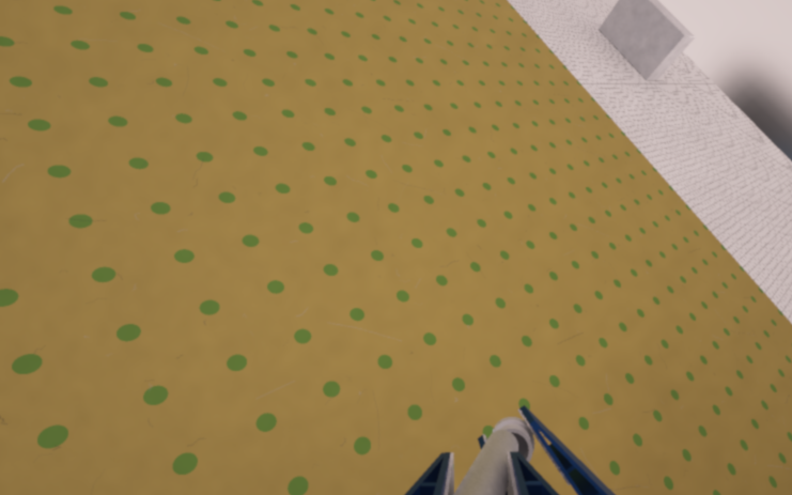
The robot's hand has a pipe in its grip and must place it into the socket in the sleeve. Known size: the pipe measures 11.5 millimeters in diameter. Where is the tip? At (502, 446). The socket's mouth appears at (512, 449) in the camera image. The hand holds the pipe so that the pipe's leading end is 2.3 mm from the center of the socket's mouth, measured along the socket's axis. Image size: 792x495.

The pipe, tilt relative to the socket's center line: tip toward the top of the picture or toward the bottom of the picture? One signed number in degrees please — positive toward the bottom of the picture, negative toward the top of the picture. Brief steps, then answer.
Tip at (502, 446)
30 mm back along its center line: (490, 473)
If it were straight, that would be at (500, 466)
The difference has a component of 7.3 px toward the bottom of the picture
At about 3.7 px/mm, that's 7.3 / 3.7 = 2.0 mm
Its rear end leans asin(2.0 / 30) = 4° that way, so its tip points toward the top of the picture
Final answer: -4
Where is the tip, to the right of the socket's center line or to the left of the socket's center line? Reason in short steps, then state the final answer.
Tip at (502, 446), socket at (512, 449)
Gap along the axis ≈ 2.3 mm
Pushed straight in, it lands at (502, 445)
Its miss has a component of 9.9 px to the left
Scale that way ≈ 2.74 px/mm
Offset = 9.9 / 2.74 = 3.6 mm
Final answer: Left
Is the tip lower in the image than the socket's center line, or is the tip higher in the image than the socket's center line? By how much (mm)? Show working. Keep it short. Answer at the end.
Tip at (502, 446), socket at (512, 449)
Gap along the axis ≈ 2.3 mm
Pushed straight in, it lands at (502, 445)
Its miss has a component of 4.1 px toward the top of the picture
Scale that way ≈ 2.9 px/mm
Offset = 4.1 / 2.9 = 1.4 mm
Final answer: 1.4 mm higher
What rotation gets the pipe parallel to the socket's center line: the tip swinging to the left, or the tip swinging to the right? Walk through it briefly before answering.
Tip at (502, 446)
30 mm back along its center line: (490, 473)
If it were straight, that would be at (500, 466)
The difference has a component of 10.4 px to the left
At about 3.45 px/mm, that's 10.4 / 3.45 = 3.0 mm
Its rear end leans asin(3.0 / 30) = 6° that way, so its tip points to the right
Final answer: Left
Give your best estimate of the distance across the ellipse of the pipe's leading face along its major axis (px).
34
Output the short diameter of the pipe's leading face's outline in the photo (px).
31
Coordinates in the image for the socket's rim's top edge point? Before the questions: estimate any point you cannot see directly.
(512, 432)
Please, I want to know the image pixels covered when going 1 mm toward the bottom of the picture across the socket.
2.9
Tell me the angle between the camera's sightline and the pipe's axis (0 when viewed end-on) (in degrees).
16
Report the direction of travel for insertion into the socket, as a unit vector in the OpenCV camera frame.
[0.09, 0.20, 0.98]
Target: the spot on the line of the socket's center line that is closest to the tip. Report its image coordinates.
(512, 450)
